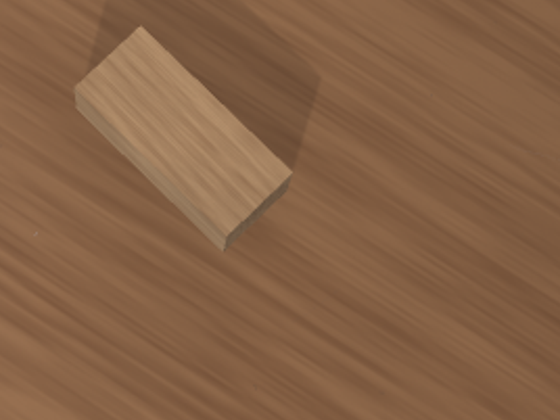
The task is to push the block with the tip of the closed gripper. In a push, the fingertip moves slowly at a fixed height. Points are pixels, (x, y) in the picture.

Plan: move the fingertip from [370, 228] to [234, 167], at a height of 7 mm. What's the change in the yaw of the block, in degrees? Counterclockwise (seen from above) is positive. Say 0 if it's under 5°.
0
